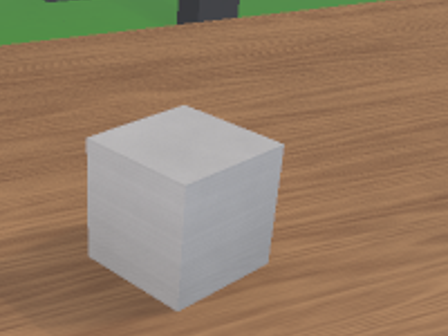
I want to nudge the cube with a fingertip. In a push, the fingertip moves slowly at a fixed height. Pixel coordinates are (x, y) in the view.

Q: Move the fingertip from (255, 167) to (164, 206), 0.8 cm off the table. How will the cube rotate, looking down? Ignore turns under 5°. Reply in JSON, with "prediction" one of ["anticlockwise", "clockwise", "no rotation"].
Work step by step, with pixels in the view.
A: In the view, it goes mostly left.
The center of mass is at (181, 203). Projected to the push's height, it's at (178, 240).
The push's line passes above the center of mass.
Pushing left, above the center of mass, turns it counterclockwise.
Answer: {"prediction": "anticlockwise"}
